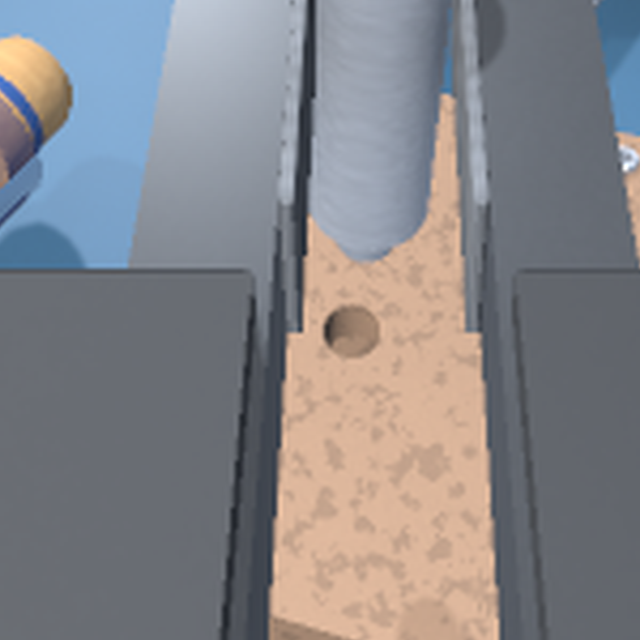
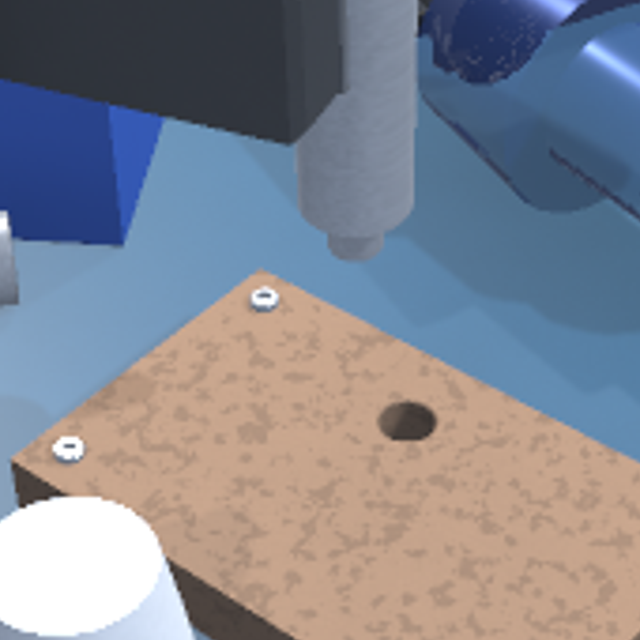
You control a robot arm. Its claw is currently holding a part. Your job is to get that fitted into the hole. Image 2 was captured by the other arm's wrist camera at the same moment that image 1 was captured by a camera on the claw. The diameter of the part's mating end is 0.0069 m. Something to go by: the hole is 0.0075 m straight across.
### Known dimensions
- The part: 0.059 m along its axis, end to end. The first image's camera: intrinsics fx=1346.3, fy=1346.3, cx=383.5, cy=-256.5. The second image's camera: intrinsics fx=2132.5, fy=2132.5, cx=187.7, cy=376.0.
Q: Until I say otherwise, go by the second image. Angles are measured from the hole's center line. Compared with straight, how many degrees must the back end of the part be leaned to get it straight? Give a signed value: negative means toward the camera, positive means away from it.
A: +2.1°

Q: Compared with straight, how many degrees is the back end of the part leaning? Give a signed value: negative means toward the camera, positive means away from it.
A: -2.1°

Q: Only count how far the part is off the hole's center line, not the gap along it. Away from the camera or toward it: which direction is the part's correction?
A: Toward the camera.

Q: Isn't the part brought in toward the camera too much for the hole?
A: No

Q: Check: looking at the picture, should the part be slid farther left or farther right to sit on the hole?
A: Farther right

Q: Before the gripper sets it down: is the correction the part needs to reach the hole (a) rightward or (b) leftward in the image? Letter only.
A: a
